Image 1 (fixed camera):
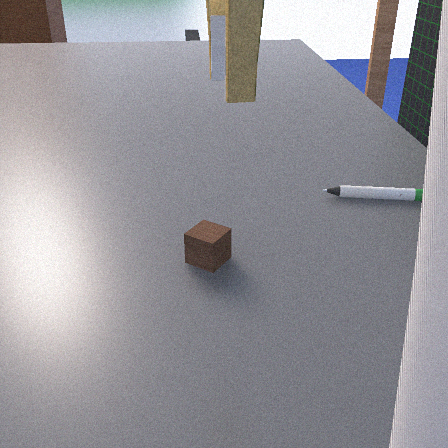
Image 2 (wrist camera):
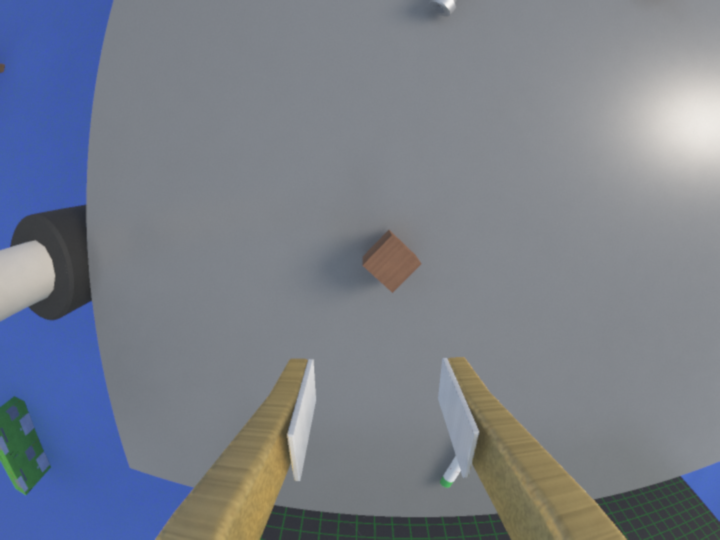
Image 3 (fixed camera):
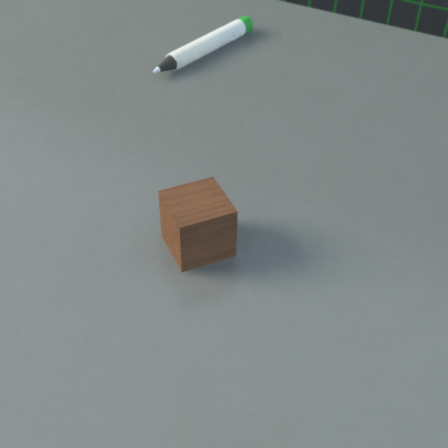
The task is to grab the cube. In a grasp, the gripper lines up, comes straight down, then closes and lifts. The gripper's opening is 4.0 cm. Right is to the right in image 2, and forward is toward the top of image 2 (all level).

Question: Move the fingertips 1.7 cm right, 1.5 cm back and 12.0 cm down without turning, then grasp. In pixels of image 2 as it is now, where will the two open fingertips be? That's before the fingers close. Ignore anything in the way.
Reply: [364, 301] and [426, 301]

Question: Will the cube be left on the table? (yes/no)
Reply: yes

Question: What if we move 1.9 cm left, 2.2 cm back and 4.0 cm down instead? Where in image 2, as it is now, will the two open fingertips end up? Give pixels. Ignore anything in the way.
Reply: [285, 374] and [375, 376]

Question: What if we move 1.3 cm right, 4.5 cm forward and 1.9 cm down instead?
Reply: [357, 229] and [475, 230]
